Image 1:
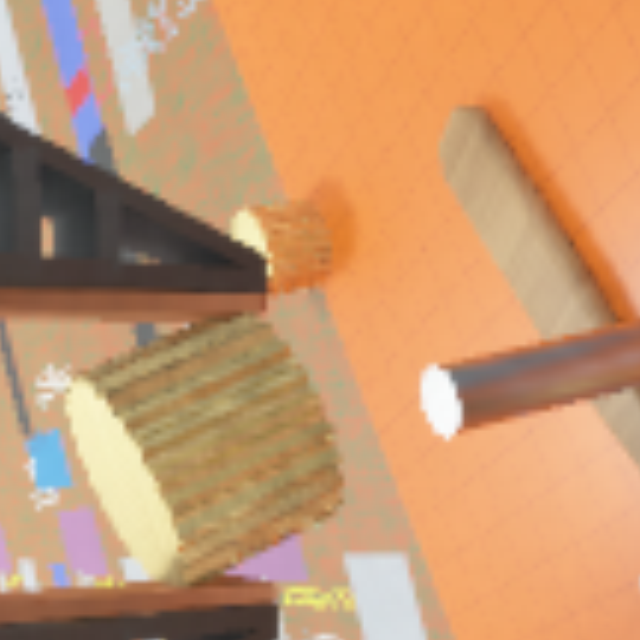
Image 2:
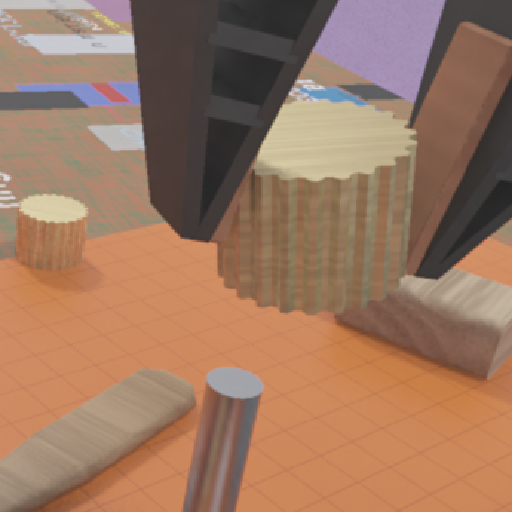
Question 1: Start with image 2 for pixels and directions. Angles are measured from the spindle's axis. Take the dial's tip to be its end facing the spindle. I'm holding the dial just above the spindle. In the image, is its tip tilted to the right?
Yes

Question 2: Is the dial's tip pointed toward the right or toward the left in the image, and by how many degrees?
Toward the right, 10°

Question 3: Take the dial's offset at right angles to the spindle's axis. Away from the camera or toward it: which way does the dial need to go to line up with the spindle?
away

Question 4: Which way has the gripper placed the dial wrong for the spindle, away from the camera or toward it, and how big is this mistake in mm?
Toward the camera, 3.1 mm.

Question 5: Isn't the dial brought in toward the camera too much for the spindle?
Yes

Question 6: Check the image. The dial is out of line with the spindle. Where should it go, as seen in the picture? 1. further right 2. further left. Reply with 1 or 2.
2

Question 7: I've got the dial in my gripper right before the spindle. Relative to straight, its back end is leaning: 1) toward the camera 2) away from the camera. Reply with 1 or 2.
1
